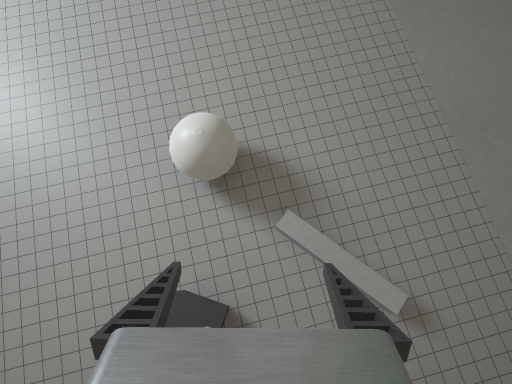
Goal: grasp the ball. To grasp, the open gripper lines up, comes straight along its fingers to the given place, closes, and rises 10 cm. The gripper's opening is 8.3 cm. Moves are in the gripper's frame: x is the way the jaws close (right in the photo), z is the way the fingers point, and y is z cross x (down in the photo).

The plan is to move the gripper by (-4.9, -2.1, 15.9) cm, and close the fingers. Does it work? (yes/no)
yes

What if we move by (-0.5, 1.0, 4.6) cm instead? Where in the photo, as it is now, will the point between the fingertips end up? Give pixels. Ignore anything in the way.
(245, 239)

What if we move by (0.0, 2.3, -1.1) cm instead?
(251, 312)

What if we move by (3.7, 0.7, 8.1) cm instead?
(298, 214)

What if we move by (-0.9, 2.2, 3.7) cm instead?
(239, 261)
